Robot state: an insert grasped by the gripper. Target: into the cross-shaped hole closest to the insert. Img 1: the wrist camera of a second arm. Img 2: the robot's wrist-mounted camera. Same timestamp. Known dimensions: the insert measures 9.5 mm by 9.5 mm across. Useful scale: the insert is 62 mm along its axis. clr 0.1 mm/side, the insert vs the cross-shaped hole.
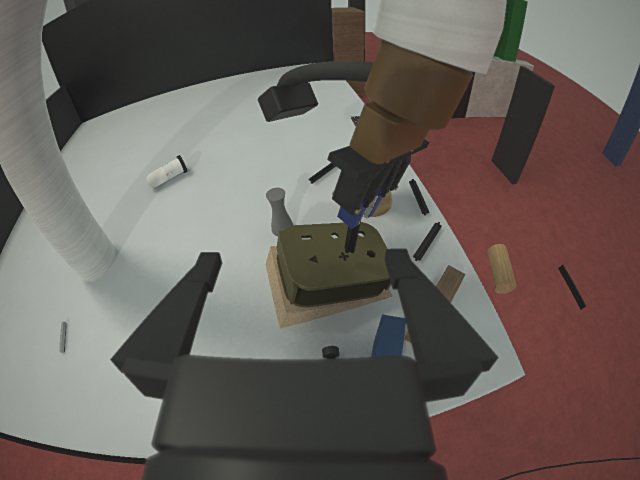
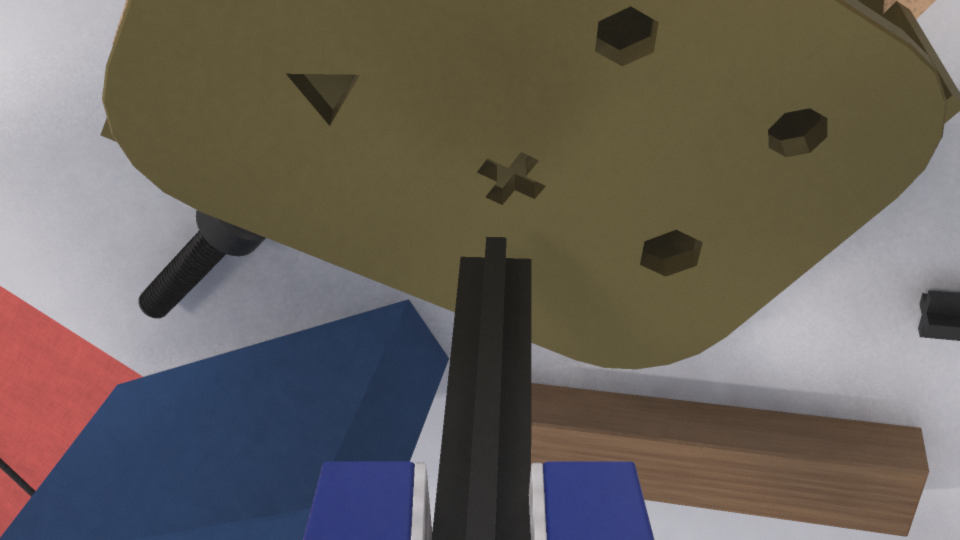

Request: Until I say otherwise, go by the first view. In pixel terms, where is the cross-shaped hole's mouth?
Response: [343, 256]
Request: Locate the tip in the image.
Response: [349, 250]
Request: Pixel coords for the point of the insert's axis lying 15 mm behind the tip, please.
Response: [351, 237]
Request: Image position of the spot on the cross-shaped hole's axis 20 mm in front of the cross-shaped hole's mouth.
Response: [349, 241]
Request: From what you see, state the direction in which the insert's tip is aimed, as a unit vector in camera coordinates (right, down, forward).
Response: [-0.07, 0.74, 0.67]
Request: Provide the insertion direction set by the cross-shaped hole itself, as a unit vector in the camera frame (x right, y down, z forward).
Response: [-0.20, 0.68, 0.71]
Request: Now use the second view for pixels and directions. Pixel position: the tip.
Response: [495, 265]
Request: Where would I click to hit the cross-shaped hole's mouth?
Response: [511, 179]
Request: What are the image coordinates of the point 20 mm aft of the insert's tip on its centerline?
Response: [490, 369]
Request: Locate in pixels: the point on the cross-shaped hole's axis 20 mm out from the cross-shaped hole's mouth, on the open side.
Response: [513, 281]
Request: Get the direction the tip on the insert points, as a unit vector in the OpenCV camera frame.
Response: [0.05, -0.61, 0.79]
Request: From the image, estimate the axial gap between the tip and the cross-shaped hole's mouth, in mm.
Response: 13.8
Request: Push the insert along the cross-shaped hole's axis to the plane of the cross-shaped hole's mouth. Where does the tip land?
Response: [495, 197]
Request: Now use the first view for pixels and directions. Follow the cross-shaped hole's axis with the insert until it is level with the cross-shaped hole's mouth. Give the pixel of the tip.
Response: [345, 260]
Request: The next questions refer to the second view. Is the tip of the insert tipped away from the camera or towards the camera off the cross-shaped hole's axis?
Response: away
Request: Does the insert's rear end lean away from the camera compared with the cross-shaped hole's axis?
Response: no
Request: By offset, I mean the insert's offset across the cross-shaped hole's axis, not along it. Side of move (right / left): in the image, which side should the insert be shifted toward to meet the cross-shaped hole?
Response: Right
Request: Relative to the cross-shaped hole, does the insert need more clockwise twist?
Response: Yes.
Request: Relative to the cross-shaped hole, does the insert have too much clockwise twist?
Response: No.
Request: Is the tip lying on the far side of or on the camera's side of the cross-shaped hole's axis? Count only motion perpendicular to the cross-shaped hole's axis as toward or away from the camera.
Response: far side
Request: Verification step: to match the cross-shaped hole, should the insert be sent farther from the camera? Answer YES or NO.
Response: NO
